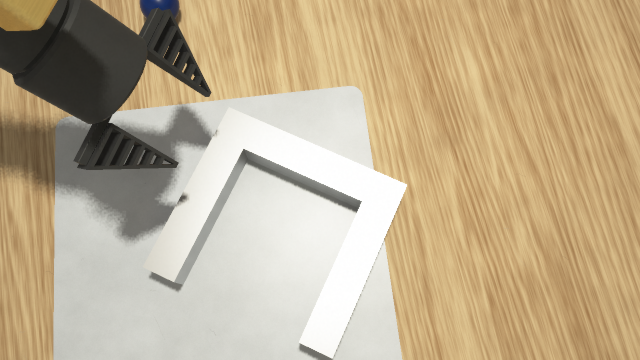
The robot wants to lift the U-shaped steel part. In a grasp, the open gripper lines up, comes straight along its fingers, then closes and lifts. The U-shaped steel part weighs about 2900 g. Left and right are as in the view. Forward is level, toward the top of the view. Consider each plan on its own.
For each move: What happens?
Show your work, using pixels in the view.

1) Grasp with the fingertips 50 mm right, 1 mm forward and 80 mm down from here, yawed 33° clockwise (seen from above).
Open fingertips: (244, 177) and (294, 142)
Their height above the table: 14 mm
Way in: a finger hits the U-shaped steel part at (230, 156).
Answer: A finger hits the U-shaped steel part on the way in.

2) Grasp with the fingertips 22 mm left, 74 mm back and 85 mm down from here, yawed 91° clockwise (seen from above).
Open fingertips: (155, 233) and (213, 256)
Their height above the table: 9 mm
Way in: clear.
The fingers overlap it by 31 mm from their tips.
Width at the pads: 30 mm
Once gripped, the pads press on it head-on.
Weight: about 2900 g
Center of mass: (287, 211)
That's more twist than the pads can resist.
Answer: It swings in the fingers, since they grip too far from its center of mass.
